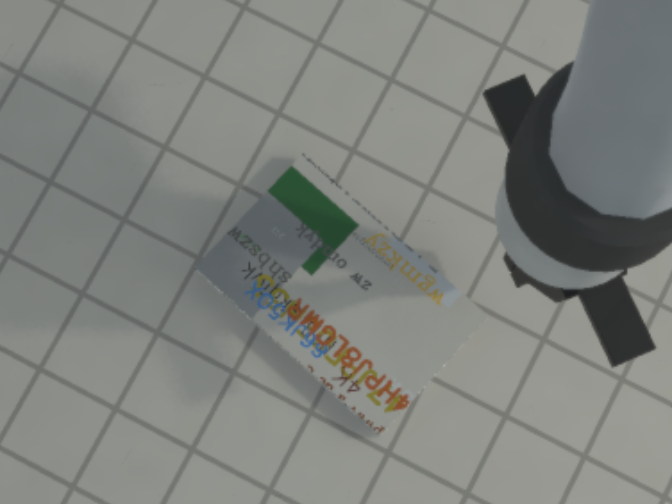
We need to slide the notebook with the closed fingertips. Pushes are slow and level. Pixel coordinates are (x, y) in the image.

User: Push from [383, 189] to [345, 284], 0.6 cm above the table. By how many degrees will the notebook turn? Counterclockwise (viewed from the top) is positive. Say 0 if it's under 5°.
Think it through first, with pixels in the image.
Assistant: In the image, it goes mostly down.
The center of mass is at [340, 293].
The push's line passes through the center of mass.
Pushing down, through the center of mass, slides it with almost no turn.
Answer: 0
